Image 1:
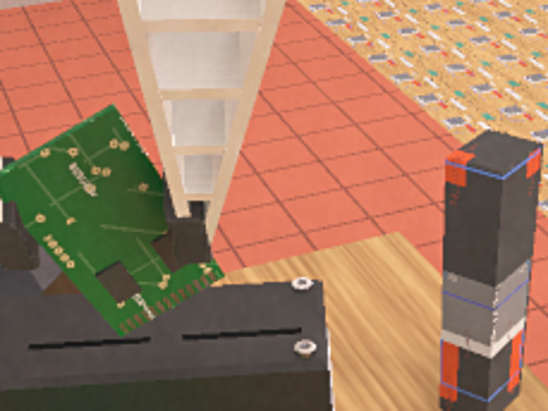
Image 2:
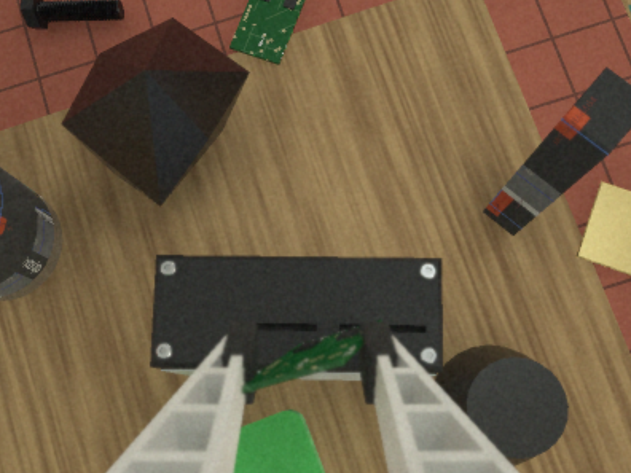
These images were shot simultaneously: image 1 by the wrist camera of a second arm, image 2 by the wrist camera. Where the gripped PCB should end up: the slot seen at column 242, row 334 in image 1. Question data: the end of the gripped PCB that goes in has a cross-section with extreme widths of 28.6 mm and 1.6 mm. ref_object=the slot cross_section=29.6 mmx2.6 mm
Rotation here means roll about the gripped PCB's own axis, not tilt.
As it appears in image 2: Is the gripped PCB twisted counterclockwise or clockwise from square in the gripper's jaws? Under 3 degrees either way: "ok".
Counterclockwise
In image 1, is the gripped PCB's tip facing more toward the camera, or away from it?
Away
